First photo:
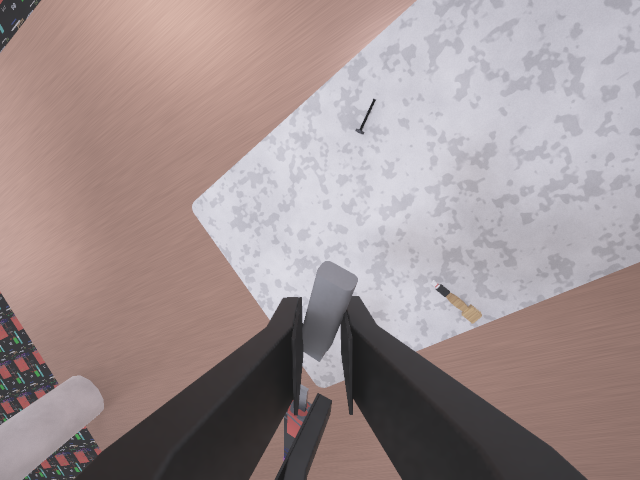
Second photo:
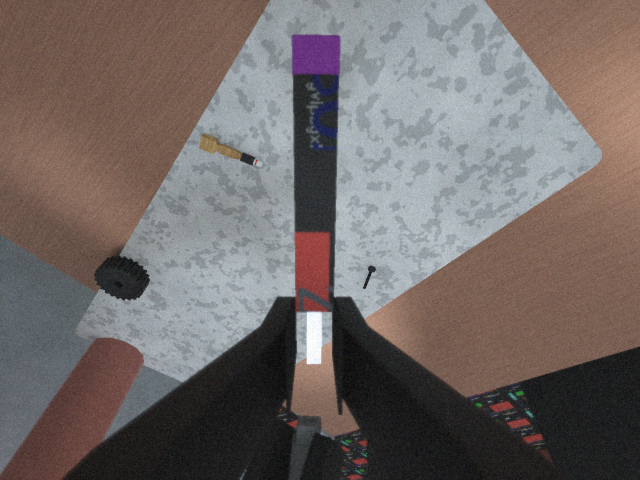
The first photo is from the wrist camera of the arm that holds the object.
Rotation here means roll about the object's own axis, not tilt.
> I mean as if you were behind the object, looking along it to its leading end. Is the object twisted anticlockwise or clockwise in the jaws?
clockwise

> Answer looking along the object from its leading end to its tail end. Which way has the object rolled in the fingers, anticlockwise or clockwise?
anticlockwise

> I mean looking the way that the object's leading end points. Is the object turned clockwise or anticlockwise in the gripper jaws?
clockwise

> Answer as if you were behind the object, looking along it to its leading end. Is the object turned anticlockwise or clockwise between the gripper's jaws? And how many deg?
clockwise, 31°
